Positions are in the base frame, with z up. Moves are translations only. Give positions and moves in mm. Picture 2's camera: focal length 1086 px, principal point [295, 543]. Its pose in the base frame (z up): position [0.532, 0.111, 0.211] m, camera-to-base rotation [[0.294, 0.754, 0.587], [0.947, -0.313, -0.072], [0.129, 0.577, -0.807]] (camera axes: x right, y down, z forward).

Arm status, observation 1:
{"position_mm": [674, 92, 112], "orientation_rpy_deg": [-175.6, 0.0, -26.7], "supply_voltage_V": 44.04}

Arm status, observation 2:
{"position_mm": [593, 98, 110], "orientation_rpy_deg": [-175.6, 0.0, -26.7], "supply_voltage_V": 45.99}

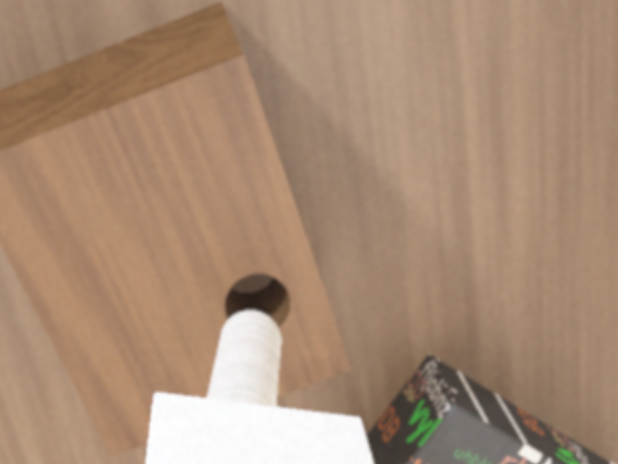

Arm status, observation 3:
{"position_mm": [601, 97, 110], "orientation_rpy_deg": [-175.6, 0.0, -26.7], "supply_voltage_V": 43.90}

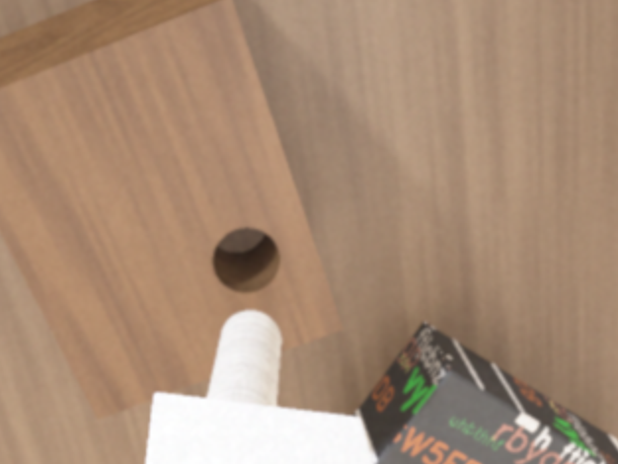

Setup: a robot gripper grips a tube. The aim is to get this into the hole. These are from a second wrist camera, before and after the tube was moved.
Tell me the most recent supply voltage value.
43.90 V

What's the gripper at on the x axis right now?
601
